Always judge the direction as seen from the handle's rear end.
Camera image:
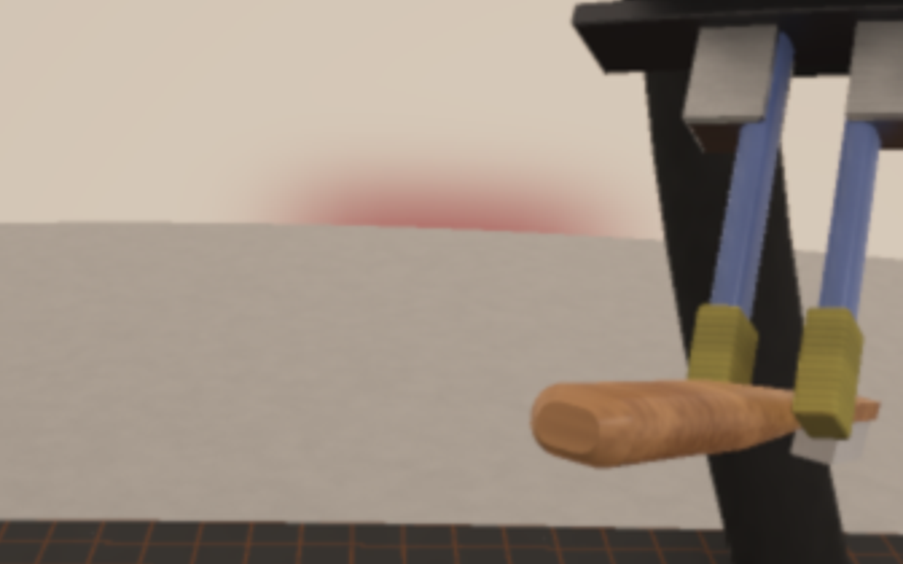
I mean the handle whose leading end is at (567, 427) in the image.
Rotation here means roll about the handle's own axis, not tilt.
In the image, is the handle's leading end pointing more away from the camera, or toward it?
toward
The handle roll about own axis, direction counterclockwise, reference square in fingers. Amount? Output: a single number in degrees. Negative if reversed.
12.2
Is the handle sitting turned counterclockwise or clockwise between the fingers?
counterclockwise
